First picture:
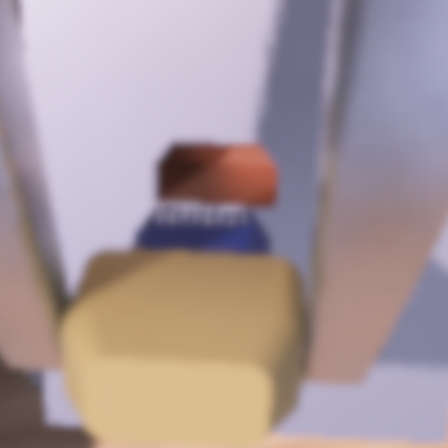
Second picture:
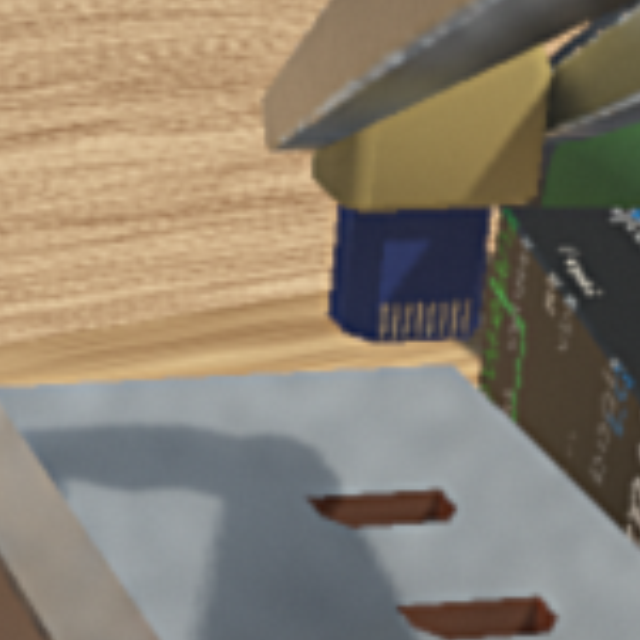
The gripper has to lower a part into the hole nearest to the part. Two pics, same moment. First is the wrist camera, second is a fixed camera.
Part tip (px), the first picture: [203, 240]
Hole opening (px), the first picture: [215, 174]
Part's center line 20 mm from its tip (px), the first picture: [188, 332]
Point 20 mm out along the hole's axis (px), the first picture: [203, 245]
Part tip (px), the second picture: [408, 328]
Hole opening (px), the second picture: [386, 509]
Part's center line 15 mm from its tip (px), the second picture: [424, 179]
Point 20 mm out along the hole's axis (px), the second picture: [408, 319]
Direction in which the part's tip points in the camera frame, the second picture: [-0.06, 0.89, 0.44]
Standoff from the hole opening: 19 mm
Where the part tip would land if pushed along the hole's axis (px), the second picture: [387, 509]
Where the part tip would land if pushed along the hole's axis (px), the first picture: [215, 173]
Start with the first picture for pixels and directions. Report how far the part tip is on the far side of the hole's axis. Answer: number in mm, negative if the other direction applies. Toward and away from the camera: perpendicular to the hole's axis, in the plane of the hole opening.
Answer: 0
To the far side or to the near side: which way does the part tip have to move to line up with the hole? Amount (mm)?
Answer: 0 mm
